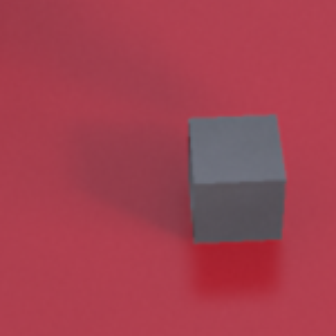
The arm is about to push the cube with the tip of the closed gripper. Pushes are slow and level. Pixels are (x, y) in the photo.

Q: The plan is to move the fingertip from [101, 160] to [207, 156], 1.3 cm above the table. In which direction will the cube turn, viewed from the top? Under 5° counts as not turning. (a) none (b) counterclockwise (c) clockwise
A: c
